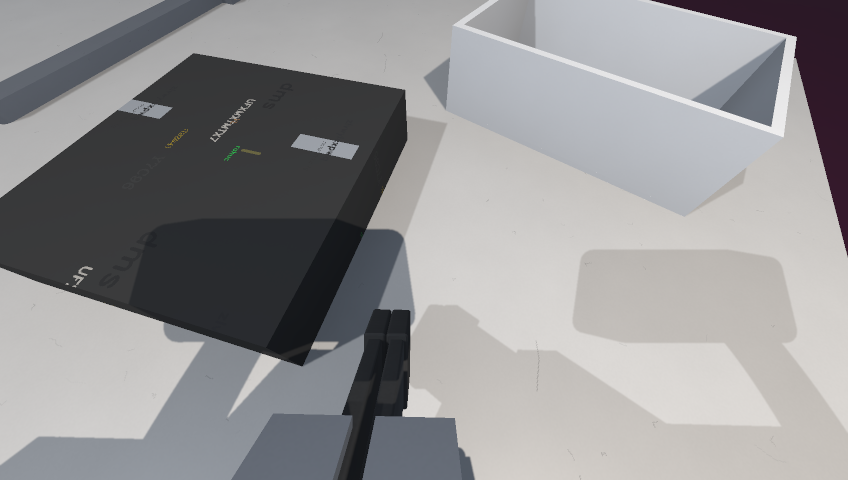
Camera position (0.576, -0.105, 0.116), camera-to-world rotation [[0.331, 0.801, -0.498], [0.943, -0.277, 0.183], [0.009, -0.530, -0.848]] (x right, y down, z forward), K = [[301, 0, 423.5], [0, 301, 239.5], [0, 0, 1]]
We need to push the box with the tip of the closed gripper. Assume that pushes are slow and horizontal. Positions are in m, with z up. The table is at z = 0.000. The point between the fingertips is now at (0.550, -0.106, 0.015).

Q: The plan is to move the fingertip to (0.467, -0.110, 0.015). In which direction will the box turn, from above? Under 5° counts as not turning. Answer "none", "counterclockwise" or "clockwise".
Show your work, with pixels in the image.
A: The push goes from (392, 342) to (332, 170).
In the image, it goes mostly up.
The center of mass is at (236, 177).
The push's line passes right of the center of mass.
Pushing up, right of the center of mass, turns it counterclockwise.
Answer: counterclockwise

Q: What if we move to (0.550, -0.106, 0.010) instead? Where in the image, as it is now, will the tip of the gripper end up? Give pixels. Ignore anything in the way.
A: (393, 346)
